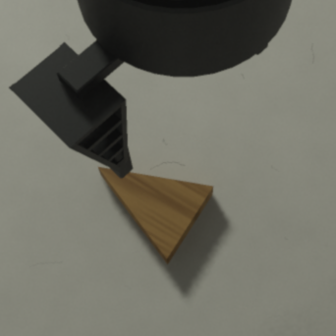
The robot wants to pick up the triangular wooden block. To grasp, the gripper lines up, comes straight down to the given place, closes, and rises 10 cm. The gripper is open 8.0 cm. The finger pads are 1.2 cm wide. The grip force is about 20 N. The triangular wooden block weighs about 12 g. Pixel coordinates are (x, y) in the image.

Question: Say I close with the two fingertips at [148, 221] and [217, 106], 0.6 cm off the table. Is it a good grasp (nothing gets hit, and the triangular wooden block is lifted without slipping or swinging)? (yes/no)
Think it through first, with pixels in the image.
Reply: Way in: a finger hits the triangular wooden block at [136, 213].
Answer: no
